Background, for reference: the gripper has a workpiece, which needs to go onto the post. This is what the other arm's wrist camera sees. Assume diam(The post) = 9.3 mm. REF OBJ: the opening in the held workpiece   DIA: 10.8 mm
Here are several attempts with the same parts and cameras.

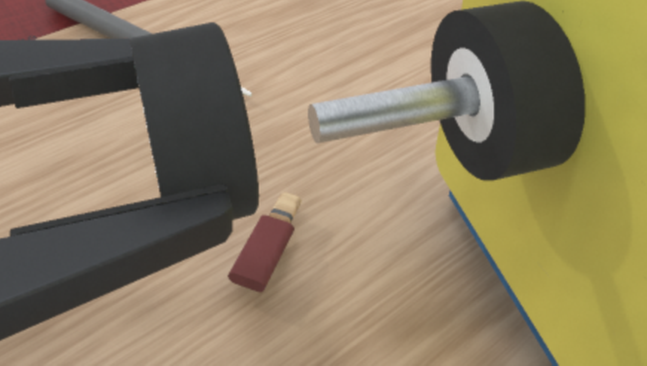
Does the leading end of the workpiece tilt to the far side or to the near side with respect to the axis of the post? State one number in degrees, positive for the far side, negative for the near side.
-3

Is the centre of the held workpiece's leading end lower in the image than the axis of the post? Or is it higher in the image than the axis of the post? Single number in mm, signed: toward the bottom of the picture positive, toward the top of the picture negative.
-4.8

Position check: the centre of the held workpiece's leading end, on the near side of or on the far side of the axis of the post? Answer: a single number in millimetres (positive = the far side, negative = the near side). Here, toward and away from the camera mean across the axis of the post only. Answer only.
-4.8

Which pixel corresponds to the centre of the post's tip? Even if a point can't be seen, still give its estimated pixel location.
(313,123)

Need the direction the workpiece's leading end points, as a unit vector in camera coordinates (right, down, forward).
[0.95, -0.19, 0.26]

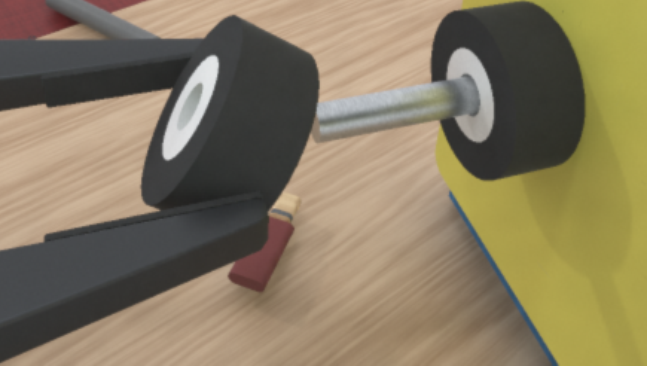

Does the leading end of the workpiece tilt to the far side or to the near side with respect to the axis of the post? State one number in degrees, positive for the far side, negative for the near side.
14

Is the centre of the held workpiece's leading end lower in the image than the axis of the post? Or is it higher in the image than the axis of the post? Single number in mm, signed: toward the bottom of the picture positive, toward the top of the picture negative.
1.8

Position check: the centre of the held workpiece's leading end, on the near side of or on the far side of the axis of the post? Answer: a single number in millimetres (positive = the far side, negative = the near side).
-7.0

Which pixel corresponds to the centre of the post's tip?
(313,123)

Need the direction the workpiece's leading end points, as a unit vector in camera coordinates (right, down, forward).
[0.82, 0.44, 0.36]

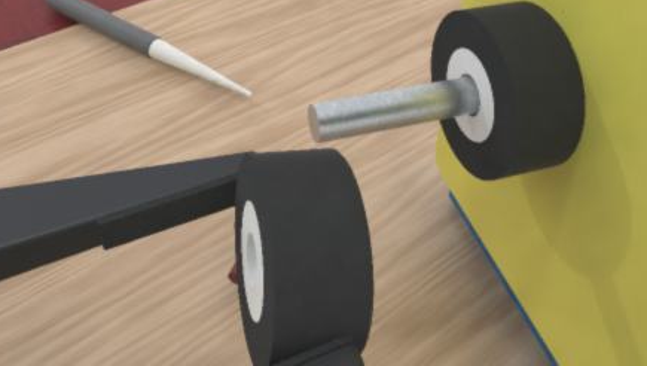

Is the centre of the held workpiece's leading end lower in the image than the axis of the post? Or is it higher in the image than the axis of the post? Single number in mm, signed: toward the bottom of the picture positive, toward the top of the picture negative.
27.7

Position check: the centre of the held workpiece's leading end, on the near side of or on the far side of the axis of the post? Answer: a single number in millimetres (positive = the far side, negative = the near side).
-10.8

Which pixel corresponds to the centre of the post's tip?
(313,123)

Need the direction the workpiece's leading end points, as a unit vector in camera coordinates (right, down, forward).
[0.96, -0.01, 0.28]

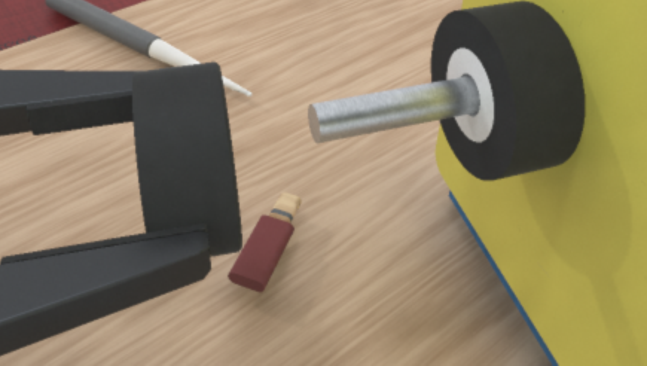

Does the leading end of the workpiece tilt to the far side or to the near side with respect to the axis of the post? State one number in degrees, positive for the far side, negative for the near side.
-7

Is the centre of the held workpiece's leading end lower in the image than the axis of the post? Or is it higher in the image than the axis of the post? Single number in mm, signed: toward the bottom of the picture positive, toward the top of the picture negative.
3.2

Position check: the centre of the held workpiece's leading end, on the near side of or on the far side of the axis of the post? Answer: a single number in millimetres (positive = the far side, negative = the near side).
2.8

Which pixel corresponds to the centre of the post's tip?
(313,123)

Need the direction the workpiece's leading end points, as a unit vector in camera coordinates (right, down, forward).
[0.98, -0.12, 0.18]

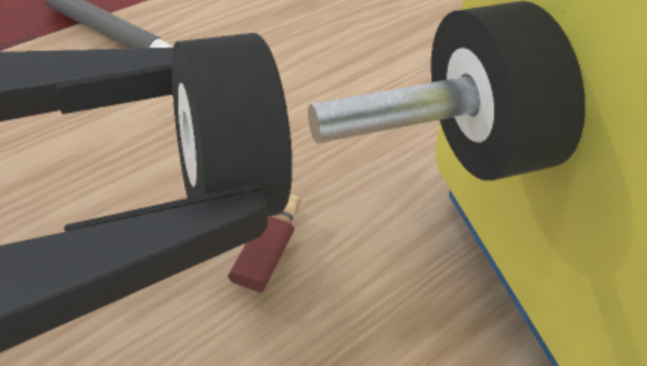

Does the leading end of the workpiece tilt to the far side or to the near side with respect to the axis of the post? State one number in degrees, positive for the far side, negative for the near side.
1

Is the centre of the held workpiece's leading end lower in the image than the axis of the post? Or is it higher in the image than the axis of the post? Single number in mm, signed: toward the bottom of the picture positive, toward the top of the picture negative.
-2.4

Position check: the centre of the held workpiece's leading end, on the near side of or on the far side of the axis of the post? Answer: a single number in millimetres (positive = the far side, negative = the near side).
5.0

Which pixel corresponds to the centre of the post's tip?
(313,123)

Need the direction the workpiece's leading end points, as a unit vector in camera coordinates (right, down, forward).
[0.94, -0.10, 0.32]

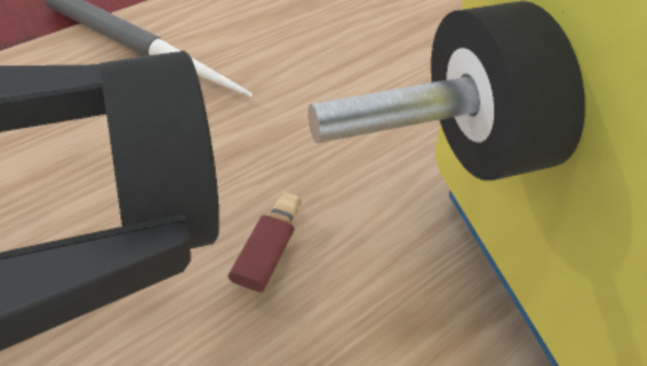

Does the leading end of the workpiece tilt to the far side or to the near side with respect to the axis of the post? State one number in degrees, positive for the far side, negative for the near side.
0

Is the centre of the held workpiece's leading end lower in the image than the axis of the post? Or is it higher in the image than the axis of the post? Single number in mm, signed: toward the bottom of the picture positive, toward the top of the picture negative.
0.0

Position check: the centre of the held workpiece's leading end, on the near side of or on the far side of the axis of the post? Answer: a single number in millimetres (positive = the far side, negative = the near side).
0.0

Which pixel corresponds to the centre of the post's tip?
(313,123)

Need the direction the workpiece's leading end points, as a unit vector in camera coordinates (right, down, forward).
[0.95, -0.13, 0.30]

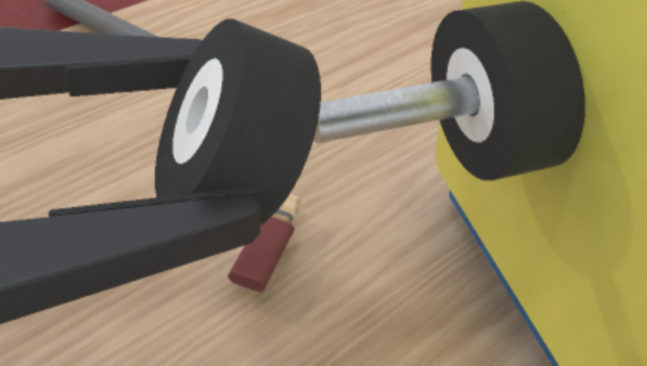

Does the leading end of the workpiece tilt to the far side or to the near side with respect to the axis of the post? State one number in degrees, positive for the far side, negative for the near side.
15

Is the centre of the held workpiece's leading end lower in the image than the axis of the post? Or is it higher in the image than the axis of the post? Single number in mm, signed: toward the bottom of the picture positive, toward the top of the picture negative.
0.9

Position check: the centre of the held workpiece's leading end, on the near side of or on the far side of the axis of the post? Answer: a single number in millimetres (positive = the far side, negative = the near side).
-1.1

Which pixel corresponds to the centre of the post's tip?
(313,123)

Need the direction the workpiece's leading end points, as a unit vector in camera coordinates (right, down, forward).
[0.84, 0.36, 0.41]

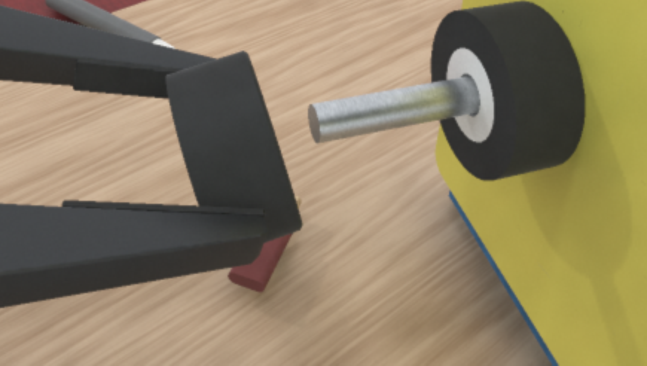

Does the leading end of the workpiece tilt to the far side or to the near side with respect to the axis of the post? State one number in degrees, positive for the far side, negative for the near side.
-11

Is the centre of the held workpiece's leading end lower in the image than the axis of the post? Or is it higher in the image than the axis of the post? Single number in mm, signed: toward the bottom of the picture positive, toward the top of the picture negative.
1.5

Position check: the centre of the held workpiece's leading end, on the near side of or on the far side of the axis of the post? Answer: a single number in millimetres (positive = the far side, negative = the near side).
1.5

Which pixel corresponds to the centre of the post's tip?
(313,123)

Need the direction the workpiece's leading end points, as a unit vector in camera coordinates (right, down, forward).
[0.94, -0.30, 0.14]
